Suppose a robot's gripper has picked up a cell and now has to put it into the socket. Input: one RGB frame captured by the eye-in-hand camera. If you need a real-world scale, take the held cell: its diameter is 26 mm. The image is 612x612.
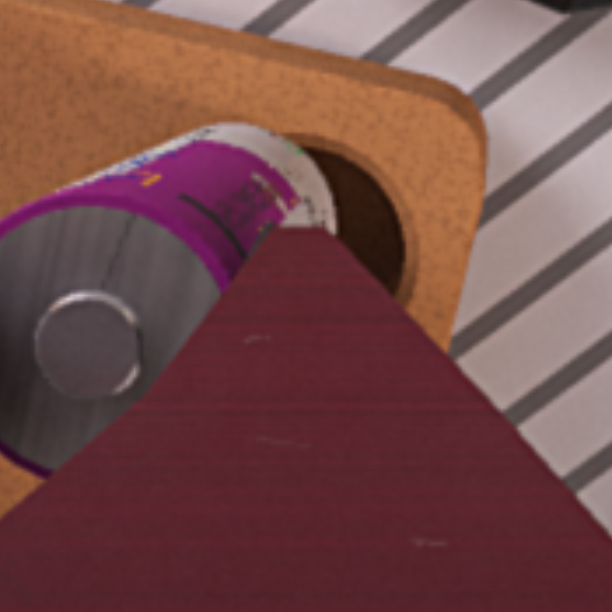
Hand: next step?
Move the cell 7.3 mm right and 4.9 mm toward the bottom of the picture. Then slide it straight in.
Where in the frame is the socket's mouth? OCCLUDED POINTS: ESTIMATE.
(296, 255)
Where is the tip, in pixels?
(234, 223)
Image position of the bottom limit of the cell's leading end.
(236, 322)
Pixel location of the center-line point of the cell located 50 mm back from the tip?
(93, 343)
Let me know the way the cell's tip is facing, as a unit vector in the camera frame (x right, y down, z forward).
[0.01, -0.07, 1.00]
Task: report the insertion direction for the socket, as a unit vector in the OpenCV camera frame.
[0.00, -0.10, 0.99]
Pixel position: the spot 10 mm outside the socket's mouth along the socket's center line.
(281, 276)
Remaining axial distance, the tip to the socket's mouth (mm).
2.7 mm
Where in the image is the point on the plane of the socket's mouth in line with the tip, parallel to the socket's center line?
(239, 218)
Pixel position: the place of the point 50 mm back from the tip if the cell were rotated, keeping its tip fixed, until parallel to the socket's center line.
(97, 359)
